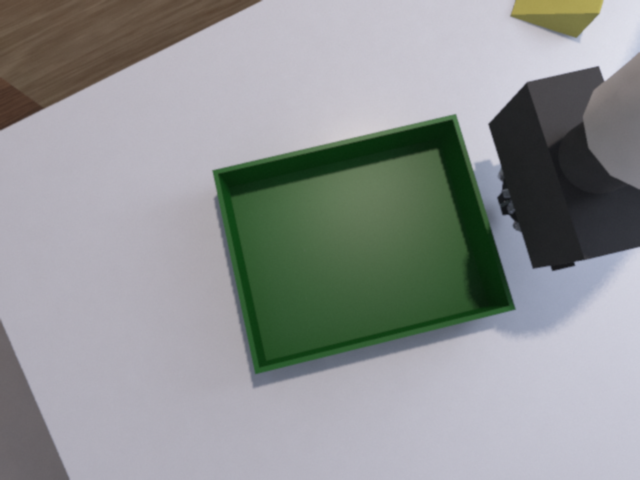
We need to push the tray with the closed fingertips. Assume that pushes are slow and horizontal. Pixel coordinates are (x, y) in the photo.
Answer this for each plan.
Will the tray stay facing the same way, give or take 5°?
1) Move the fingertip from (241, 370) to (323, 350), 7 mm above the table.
No.
